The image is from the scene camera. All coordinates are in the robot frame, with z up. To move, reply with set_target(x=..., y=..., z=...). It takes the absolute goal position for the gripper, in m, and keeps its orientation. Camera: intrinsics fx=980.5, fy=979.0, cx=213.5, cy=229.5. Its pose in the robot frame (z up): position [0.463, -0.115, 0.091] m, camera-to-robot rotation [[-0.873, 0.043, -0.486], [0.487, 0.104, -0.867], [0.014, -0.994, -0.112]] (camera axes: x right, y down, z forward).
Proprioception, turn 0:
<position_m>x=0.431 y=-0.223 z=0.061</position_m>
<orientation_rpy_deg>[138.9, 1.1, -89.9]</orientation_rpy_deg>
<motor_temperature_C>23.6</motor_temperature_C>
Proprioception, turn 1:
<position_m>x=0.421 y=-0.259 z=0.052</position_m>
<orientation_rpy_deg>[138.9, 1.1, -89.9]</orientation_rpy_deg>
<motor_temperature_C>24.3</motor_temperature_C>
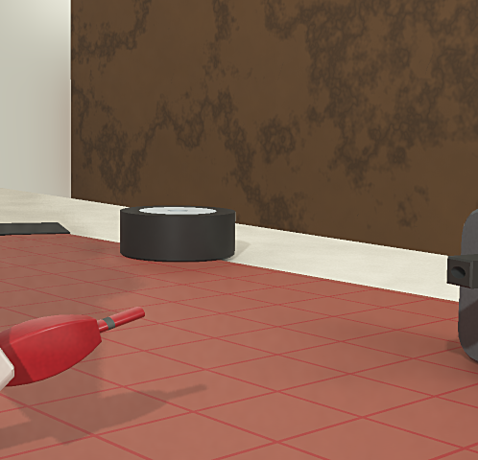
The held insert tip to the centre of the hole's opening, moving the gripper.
set_target(x=0.351, y=-0.259, z=0.054)

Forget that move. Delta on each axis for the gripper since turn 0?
x=-0.010 y=-0.036 z=-0.009
